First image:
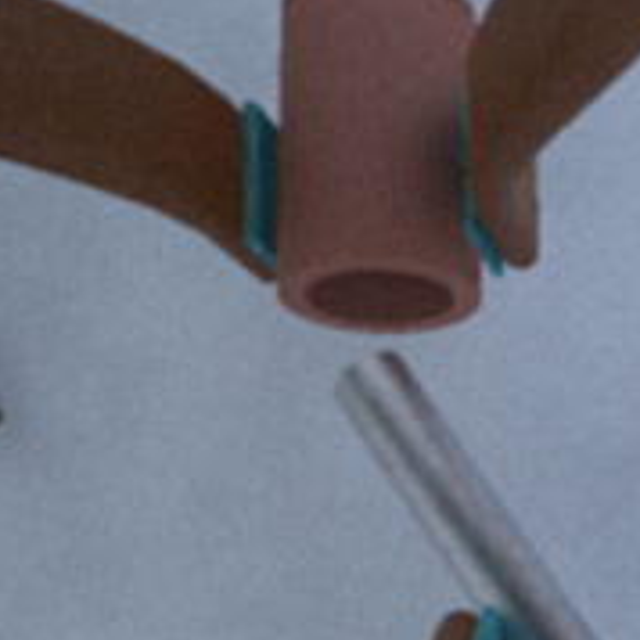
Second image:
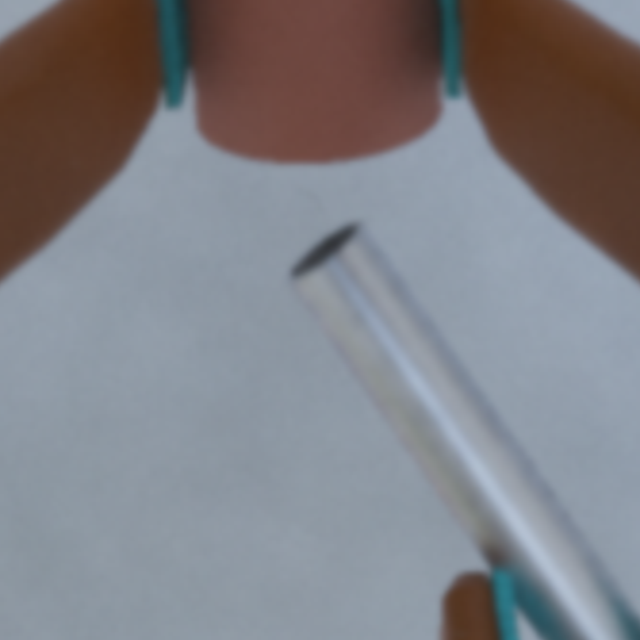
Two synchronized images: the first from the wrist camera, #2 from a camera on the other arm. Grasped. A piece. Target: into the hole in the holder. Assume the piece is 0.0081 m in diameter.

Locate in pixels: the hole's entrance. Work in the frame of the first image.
[380, 298]
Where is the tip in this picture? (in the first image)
[369, 379]
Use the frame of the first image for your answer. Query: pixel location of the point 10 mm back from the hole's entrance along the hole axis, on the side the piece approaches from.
[381, 388]
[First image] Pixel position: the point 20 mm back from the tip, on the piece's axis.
[469, 526]
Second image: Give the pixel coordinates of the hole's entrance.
[319, 110]
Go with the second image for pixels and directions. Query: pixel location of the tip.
[324, 250]
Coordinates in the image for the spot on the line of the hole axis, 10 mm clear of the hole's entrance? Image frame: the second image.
[325, 217]
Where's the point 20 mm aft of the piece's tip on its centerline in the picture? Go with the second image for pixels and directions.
[461, 443]
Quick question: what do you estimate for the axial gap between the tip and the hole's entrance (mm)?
10.5
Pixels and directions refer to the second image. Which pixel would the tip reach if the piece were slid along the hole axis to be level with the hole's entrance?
[318, 133]
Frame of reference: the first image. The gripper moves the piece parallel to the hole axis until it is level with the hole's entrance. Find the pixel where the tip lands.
[369, 282]
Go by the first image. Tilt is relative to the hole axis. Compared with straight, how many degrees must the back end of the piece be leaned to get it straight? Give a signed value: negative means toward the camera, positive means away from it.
+19°
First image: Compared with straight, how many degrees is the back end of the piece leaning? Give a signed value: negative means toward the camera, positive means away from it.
-19°
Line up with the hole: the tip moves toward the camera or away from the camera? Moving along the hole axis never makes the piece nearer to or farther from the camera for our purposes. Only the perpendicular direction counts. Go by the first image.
away
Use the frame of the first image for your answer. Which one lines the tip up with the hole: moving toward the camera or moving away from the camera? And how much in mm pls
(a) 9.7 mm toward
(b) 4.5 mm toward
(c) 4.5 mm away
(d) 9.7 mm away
c
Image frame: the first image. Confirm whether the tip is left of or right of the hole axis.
left
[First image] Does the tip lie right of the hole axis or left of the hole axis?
left
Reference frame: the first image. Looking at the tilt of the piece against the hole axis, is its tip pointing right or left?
left
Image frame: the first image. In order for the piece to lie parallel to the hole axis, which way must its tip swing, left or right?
right
